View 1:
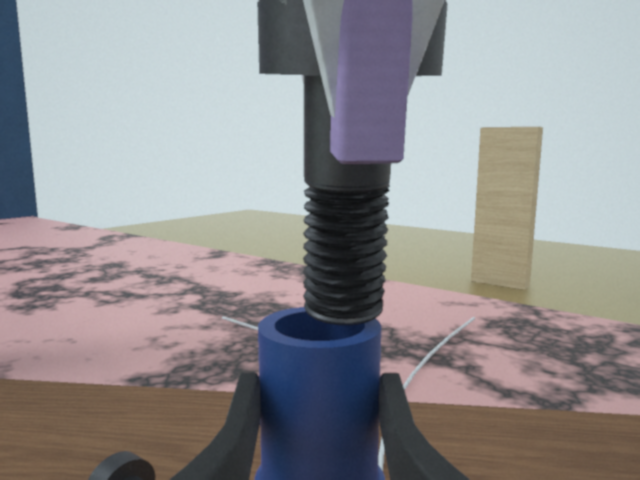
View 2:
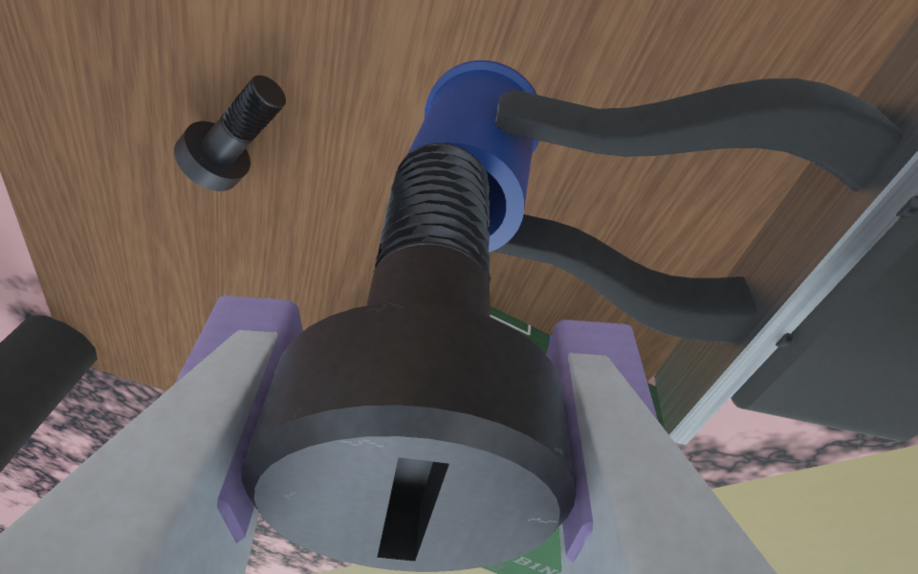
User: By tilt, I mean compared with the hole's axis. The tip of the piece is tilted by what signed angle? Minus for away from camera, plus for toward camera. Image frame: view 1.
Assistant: -8°
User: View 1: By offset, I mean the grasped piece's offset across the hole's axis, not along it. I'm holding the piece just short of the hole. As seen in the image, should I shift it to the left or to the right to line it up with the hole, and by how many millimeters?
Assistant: To the left, 5 mm
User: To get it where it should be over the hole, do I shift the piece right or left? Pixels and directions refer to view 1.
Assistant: left
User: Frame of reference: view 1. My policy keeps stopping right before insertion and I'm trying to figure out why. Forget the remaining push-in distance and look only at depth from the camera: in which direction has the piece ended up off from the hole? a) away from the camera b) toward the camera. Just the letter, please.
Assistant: a
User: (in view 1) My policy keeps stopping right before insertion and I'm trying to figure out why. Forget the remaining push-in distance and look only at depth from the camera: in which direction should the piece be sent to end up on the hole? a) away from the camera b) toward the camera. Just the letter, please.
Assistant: b
